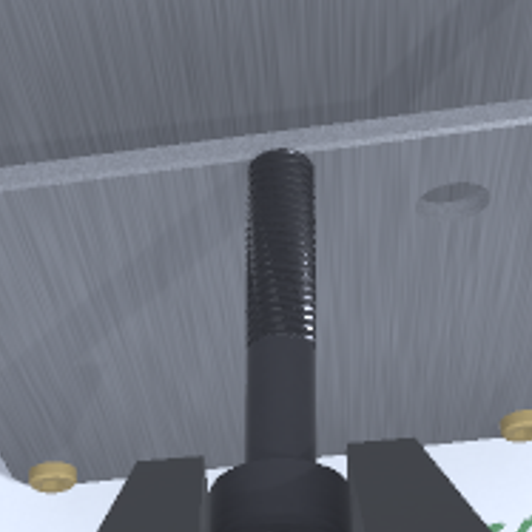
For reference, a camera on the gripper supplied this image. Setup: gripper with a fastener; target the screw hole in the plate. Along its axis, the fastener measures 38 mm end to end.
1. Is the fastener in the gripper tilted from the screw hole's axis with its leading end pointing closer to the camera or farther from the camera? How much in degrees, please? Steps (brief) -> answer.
If it were straight, the fastener would be seen about 58° from end-on
It's seen about 49° from end-on
Its rear end leans 58 - 49 = 9° closer to the camera, so its leading end points farther from the camera
=> 9° farther
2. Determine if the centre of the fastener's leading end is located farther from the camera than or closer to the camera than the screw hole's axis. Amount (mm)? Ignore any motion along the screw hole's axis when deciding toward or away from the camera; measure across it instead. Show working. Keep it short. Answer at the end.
Leading end at (280, 169), screw hole at (452, 203)
Gap along the axis ≈ 0.6 mm
Pushed straight in, it lands at (280, 163)
Its miss has a component of 66.8 px closer to the camera
Scale that way ≈ 5.88 px/mm
Offset = 66.8 / 5.88 = 11.4 mm
=> 11.4 mm closer
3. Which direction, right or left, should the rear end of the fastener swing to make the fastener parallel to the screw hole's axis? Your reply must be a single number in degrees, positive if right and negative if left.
4
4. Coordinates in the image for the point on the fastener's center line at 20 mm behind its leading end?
(280, 360)
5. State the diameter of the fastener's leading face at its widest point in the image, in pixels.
66
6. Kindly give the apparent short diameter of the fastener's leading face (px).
44
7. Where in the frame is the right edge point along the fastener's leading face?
(314, 166)
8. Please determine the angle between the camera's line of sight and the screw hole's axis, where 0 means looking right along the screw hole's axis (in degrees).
60
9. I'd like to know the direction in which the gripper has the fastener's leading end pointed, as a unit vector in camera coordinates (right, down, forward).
[0.03, -0.91, 0.41]
